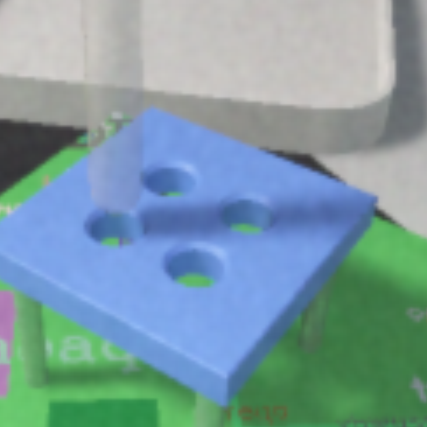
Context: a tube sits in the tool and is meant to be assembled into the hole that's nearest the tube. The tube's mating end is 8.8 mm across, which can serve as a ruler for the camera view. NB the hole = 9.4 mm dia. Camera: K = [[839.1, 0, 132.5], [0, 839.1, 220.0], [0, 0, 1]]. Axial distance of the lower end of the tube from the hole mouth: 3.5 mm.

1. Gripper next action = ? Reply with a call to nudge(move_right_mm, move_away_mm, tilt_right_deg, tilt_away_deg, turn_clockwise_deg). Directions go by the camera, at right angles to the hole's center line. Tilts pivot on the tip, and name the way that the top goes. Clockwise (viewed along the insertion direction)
nudge(0.0, -0.2, 0, 0, 0)
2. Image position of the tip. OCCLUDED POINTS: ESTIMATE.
(116,208)
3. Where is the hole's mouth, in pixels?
(116,224)
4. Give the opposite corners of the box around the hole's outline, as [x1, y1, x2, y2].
[90, 207, 143, 242]
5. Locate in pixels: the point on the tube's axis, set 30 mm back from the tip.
(113,56)
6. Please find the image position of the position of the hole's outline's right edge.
(143,224)
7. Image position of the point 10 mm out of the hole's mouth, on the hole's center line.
(115,180)
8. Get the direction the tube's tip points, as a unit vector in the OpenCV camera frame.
[0.00, 0.76, 0.65]
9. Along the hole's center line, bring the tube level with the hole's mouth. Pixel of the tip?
(116,224)
